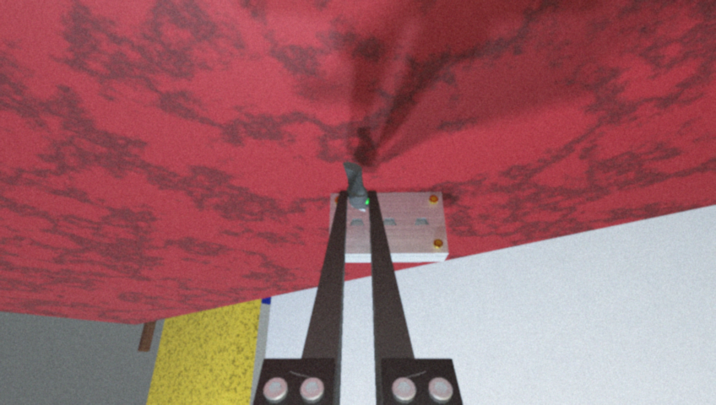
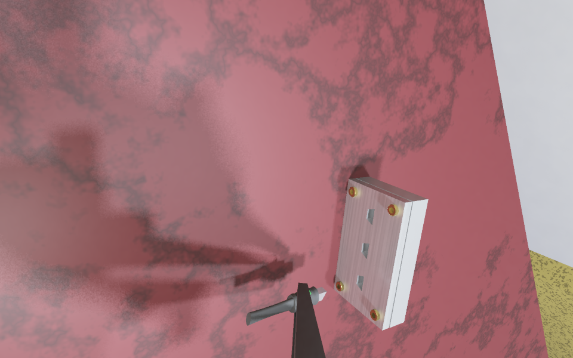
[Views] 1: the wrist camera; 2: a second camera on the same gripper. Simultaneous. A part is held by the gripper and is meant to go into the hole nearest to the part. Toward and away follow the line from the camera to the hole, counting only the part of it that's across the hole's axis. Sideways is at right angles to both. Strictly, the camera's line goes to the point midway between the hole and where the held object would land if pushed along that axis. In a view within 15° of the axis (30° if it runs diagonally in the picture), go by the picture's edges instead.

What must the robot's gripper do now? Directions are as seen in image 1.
Tilt the part's rear end 4 degrees right, pivoting on its tip. Roll it 24 degrees counterclockwise, as seen from its rear end. Shift the part 2.1 mm left and 2.8 mm farther from the camera. Then guide it straight in.
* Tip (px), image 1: (360, 206)
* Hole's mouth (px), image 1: (357, 222)
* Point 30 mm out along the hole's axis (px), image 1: (355, 199)
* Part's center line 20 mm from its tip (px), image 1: (356, 188)
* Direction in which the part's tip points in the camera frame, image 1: [0.09, 0.43, 0.90]
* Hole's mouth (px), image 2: (359, 281)
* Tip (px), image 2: (322, 292)
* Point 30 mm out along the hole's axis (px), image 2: (314, 295)
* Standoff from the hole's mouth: 27.1 mm
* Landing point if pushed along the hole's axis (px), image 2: (364, 280)
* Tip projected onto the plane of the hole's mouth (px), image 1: (360, 226)
